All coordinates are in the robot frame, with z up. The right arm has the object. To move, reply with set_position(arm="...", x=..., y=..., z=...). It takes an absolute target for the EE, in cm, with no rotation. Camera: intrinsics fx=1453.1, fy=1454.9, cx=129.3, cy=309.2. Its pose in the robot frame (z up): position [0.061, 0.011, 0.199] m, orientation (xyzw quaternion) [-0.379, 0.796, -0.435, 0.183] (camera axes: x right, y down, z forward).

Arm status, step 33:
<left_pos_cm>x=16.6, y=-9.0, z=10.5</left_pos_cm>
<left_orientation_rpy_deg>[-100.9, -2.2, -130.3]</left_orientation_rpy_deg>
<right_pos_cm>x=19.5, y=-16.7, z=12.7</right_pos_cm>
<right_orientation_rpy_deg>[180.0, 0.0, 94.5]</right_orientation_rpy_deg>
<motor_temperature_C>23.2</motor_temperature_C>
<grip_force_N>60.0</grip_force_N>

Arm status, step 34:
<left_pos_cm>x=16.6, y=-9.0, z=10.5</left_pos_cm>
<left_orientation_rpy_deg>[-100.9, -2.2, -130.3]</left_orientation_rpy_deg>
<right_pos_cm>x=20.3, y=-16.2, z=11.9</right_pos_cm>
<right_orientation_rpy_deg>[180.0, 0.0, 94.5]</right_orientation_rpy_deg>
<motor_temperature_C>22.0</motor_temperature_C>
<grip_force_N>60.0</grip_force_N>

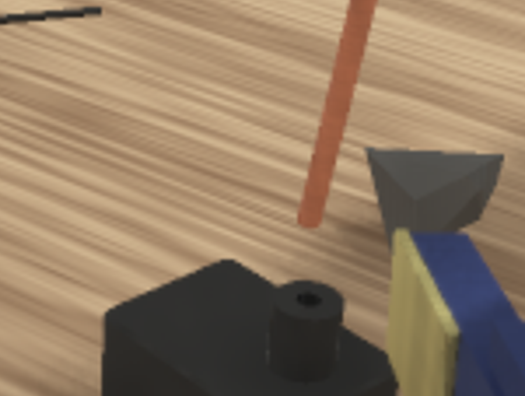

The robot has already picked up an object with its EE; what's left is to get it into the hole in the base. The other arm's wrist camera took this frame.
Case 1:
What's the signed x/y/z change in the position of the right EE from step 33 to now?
x=0.8, y=0.5, z=-0.8

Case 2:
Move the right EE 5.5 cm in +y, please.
set_position(arm="right", x=20.3, y=-10.7, z=11.9)

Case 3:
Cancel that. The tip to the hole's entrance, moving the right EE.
set_position(arm="right", x=20.1, y=-16.2, z=10.4)
